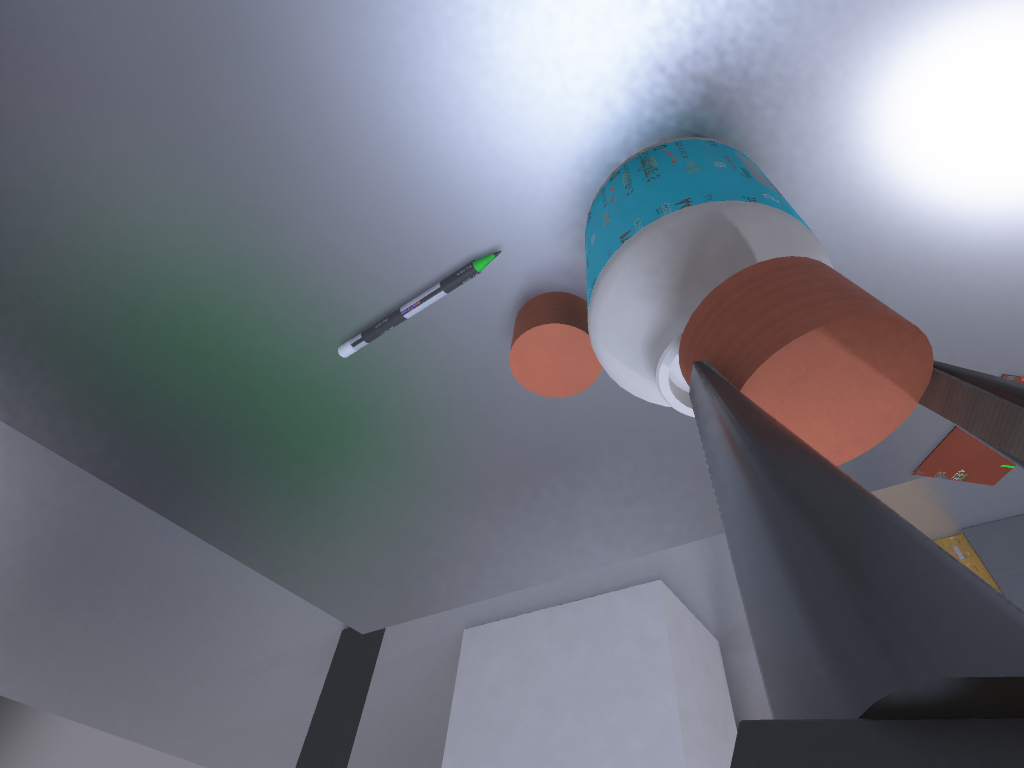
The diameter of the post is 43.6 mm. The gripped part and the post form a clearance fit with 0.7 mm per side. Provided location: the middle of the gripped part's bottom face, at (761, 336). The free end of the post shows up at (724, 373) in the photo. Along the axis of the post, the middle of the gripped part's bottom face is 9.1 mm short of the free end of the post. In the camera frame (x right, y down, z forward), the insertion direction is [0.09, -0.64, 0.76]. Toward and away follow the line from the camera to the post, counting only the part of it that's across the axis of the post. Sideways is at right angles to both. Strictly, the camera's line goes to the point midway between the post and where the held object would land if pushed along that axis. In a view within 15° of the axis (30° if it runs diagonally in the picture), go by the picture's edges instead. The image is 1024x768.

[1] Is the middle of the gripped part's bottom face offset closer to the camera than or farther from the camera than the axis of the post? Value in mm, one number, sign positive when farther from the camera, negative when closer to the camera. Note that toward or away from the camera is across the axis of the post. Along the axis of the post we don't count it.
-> -16
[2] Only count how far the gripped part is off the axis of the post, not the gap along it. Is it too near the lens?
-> Yes
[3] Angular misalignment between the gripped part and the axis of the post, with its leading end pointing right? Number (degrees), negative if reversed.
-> -12
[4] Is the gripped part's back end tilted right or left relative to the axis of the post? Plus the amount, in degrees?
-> Right, 12°
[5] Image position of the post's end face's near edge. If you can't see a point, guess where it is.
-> (703, 325)
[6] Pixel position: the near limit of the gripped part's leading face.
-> (738, 270)
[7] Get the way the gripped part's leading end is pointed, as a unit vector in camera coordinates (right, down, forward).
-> [-0.11, -0.59, 0.80]
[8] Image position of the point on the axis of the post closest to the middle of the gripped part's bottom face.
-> (731, 391)
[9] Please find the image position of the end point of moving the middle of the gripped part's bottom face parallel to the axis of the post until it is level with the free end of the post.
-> (753, 319)
